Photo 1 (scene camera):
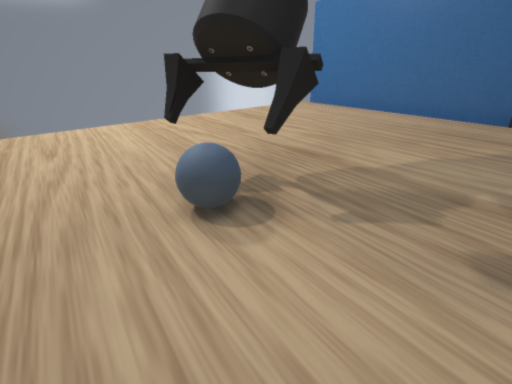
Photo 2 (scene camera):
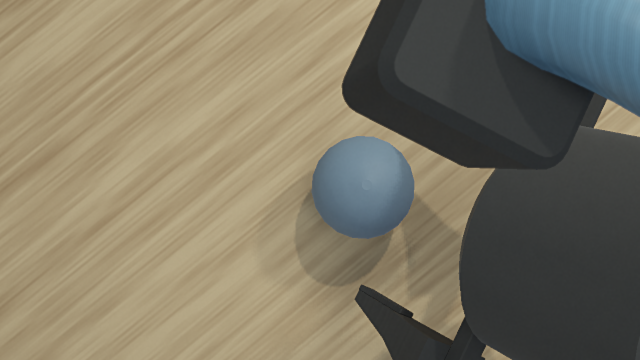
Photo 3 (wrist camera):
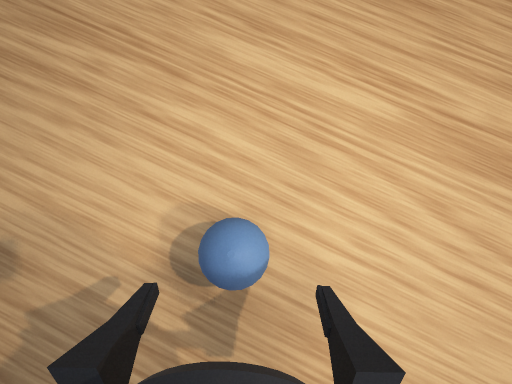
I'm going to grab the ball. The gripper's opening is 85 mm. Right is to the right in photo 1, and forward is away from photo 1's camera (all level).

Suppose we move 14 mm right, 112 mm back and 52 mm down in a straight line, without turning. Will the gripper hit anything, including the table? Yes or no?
Yes
